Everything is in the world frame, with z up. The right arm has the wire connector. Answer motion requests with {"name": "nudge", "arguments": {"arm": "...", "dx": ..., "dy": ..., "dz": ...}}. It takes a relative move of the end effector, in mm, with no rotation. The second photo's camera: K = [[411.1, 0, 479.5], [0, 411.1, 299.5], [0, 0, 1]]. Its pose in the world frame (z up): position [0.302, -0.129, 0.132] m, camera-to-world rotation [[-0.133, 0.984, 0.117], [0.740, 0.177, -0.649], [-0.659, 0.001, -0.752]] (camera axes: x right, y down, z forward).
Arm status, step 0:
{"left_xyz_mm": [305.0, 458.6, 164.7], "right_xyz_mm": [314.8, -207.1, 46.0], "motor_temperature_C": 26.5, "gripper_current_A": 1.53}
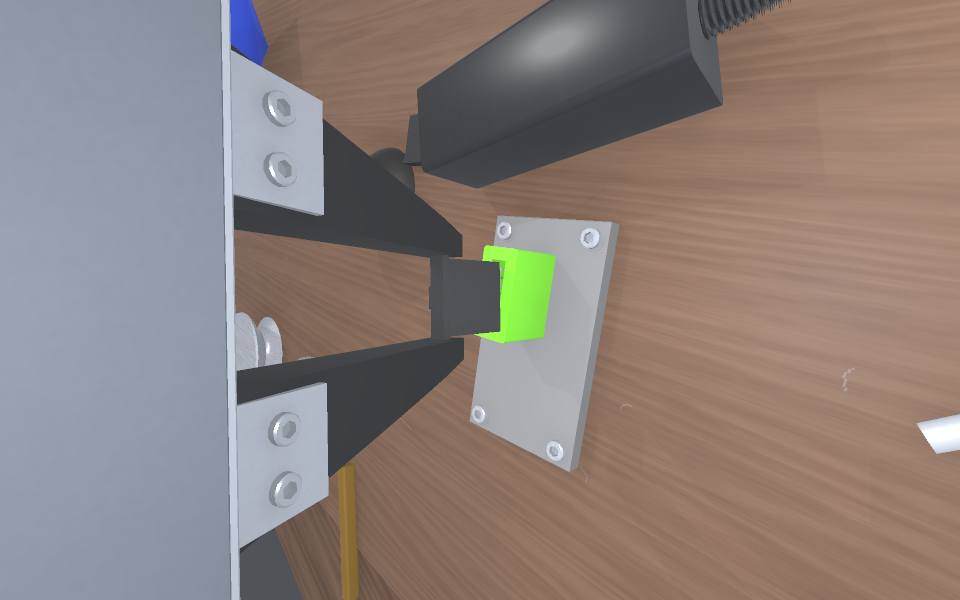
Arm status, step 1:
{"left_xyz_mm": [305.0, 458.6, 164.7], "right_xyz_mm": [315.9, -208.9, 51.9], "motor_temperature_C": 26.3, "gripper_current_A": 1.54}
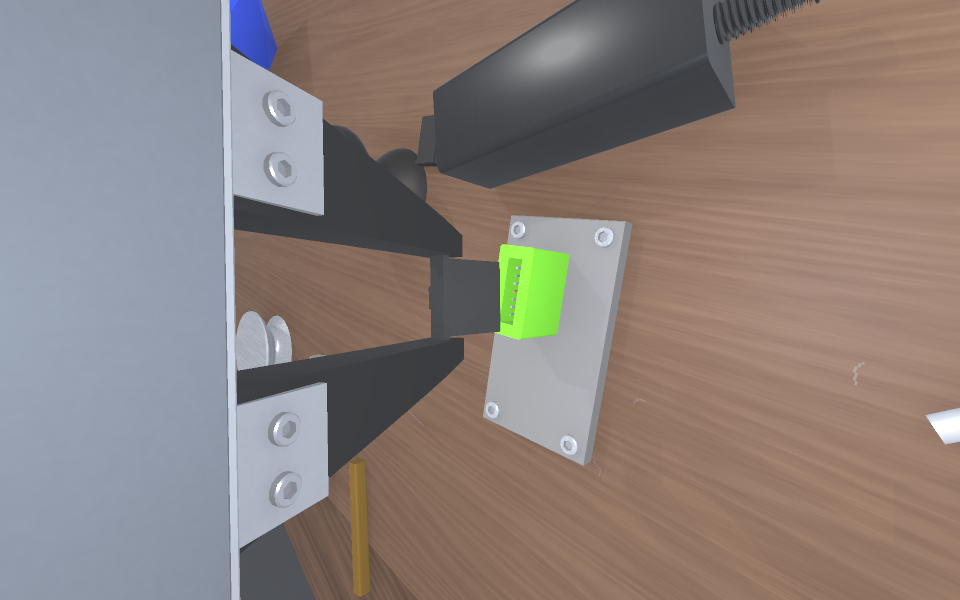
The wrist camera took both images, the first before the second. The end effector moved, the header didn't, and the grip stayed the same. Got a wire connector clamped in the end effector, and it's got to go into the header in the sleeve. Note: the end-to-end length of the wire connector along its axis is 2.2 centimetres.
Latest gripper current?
1.54 A

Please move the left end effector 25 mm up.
{"name": "nudge", "arguments": {"arm": "left", "dx": 0.0, "dy": 0.0, "dz": 25.0}}
